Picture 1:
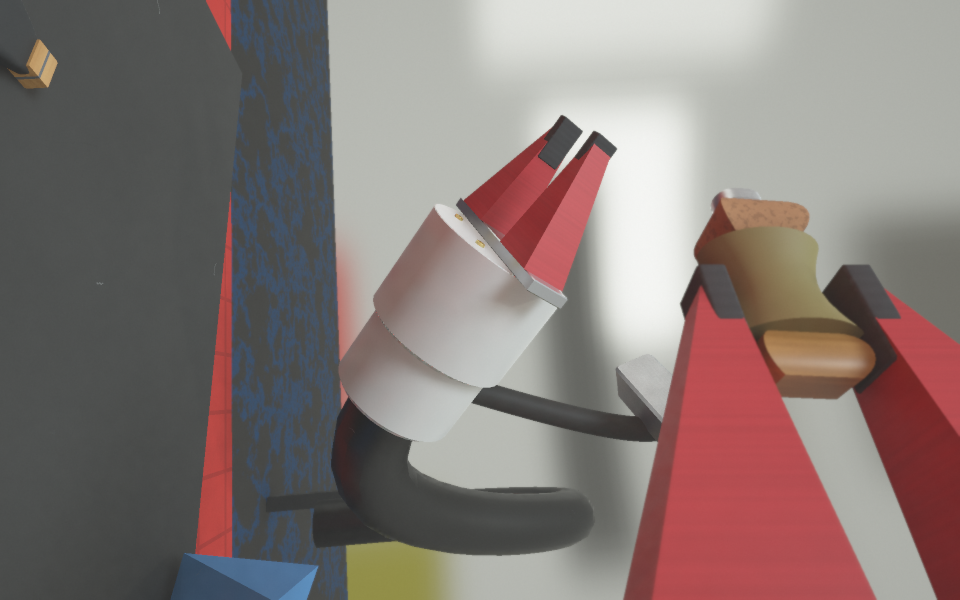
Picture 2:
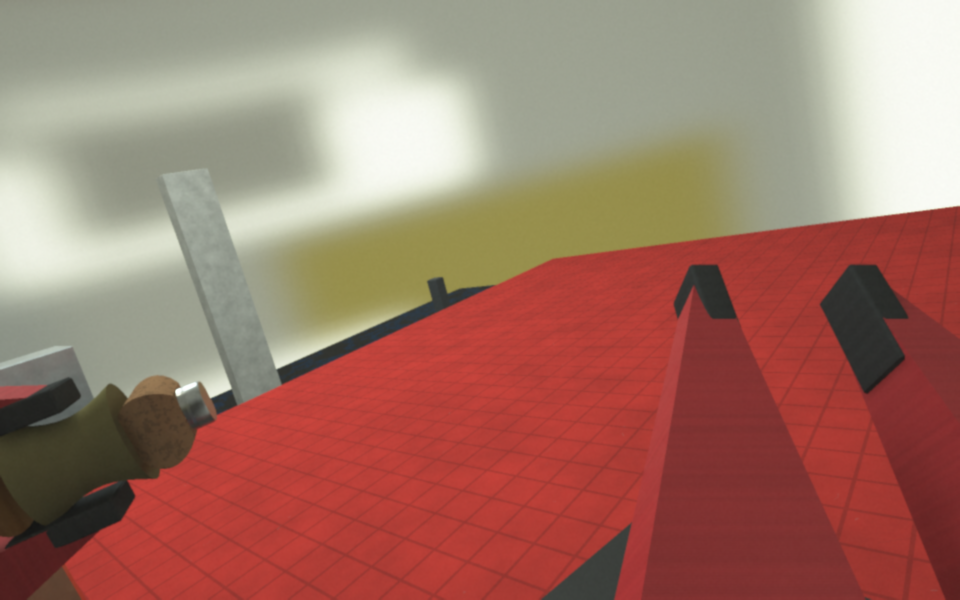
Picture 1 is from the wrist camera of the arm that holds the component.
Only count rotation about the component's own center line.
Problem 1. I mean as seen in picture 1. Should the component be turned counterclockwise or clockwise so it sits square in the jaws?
Counterclockwise
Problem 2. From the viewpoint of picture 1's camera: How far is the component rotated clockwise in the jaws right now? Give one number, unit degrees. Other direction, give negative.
5
